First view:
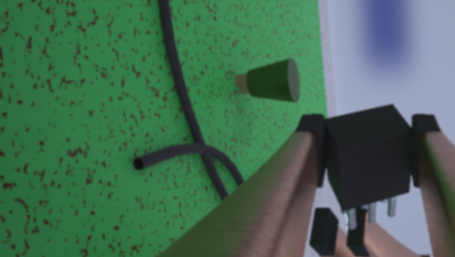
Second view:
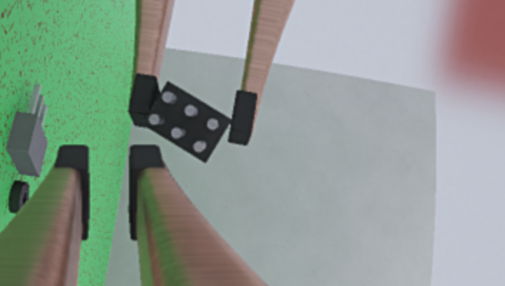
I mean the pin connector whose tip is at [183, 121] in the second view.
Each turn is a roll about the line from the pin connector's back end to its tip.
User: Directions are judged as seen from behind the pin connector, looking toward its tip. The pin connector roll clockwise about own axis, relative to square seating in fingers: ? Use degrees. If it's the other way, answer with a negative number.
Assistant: -21
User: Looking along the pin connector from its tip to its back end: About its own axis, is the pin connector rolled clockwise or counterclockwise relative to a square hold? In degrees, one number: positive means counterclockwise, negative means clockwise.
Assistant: -21
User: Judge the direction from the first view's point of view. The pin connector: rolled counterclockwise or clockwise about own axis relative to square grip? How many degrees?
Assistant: Counterclockwise, 21°
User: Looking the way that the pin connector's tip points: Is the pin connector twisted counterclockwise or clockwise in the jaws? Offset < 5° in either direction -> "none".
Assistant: Counterclockwise
